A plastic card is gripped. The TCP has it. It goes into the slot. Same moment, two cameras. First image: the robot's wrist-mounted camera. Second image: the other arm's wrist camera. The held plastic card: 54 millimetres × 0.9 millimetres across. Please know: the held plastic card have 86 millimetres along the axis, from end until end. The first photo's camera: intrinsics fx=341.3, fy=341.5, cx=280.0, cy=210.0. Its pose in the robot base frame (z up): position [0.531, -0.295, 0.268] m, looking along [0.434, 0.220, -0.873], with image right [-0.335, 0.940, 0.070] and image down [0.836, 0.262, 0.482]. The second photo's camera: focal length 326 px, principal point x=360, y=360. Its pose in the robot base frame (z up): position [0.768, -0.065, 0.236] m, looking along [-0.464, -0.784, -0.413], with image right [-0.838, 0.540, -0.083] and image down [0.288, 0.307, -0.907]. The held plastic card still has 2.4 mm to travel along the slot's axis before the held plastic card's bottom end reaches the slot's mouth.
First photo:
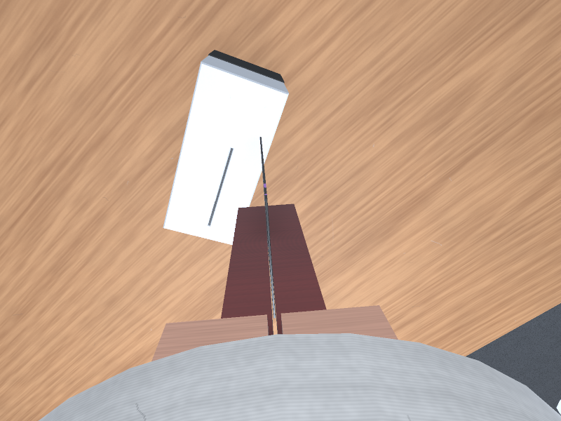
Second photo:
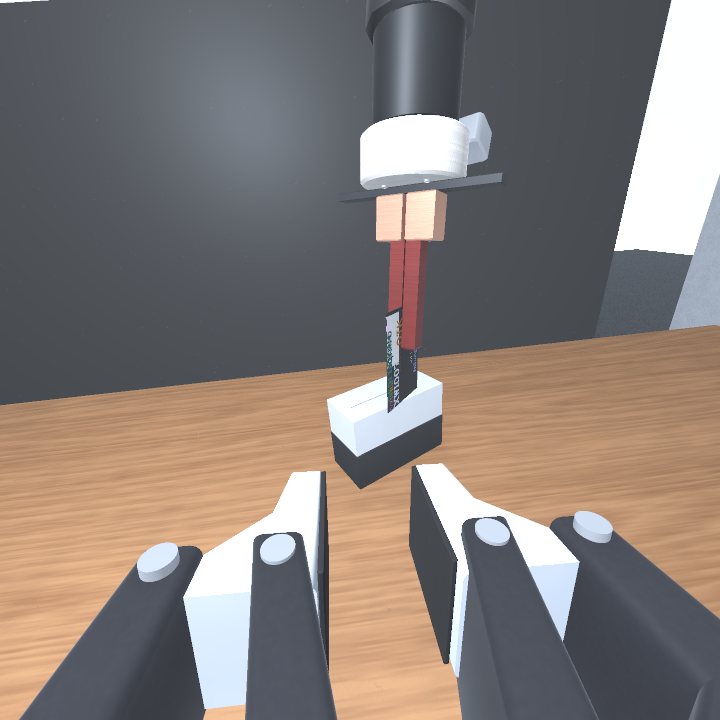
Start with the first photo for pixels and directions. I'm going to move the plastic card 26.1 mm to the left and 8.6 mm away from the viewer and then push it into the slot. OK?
Not yet. Tilt the plastic card's back end 3° away from the viewer, pivoting on its leading end. Roll it 22° clockwise, as seen from its back end. Then make that move, and guide it straight in.

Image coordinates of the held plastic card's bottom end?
x=263, y=181

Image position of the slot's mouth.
x=219, y=189

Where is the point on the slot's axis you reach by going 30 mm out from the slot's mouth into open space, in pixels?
x=214, y=213

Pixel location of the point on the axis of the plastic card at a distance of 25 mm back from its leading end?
x=265, y=198

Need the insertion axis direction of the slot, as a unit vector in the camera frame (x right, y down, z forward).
[-0.07, -0.48, 0.87]

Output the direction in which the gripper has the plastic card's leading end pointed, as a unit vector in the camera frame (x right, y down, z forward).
[-0.07, -0.44, 0.90]

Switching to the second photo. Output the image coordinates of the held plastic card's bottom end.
x=403, y=399

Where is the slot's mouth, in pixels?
x=375, y=396

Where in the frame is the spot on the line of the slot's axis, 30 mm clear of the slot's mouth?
x=373, y=368

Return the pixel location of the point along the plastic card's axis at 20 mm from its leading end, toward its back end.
x=403, y=379

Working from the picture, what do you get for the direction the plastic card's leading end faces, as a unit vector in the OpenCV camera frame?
[0.05, 0.92, 0.38]

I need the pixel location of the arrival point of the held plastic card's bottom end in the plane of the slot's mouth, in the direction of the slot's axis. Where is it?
x=403, y=401

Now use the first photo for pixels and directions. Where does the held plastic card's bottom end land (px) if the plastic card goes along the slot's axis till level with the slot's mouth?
x=263, y=179

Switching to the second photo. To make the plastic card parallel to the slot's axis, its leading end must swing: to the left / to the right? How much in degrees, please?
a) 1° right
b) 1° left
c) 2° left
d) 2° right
d

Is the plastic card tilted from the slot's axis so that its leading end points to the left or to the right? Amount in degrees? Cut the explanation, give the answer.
2° left
